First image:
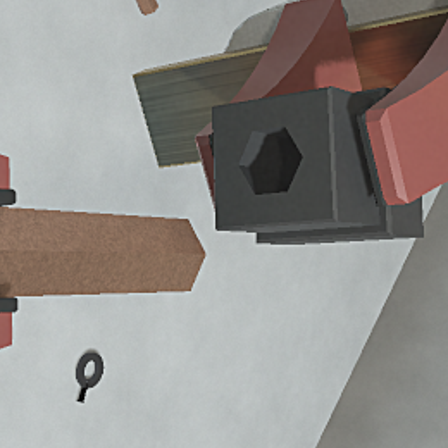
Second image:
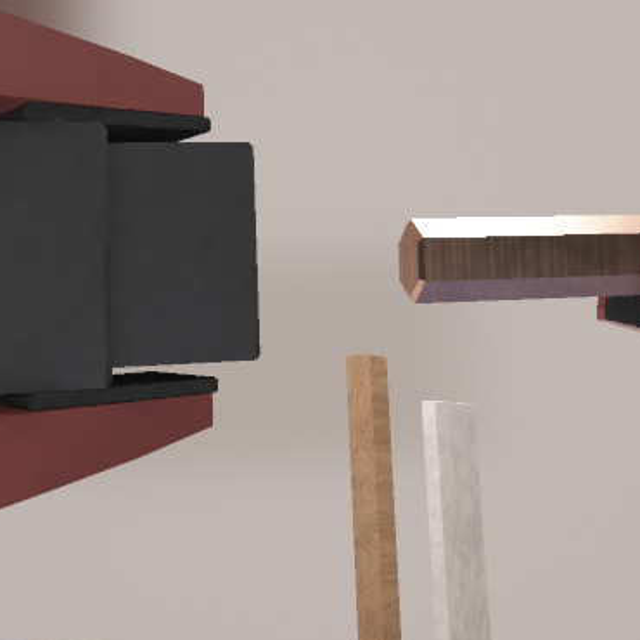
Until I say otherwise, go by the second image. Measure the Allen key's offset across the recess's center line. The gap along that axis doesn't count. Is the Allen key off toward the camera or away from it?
away
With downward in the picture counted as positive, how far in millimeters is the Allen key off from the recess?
+1.2 mm
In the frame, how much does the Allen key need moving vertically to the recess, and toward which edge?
1.2 mm, toward the top edge
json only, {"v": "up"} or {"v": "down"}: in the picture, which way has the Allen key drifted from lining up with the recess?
{"v": "down"}
